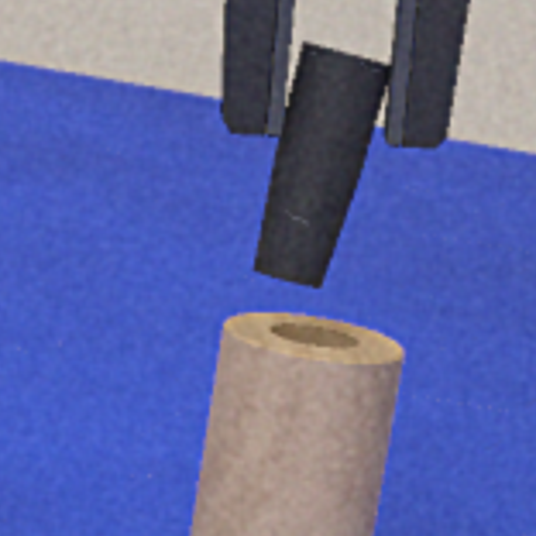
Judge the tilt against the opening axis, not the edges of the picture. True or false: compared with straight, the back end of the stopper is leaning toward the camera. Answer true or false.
false

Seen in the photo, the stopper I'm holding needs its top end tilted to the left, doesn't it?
Yes

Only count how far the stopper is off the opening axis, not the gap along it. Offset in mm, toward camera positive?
11 mm

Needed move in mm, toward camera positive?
-11 mm

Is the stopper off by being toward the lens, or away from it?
Toward the lens, 11 mm.

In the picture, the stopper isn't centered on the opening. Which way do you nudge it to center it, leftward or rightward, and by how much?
Rightward, 5 mm

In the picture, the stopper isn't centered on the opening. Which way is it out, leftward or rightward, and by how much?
Leftward, 5 mm
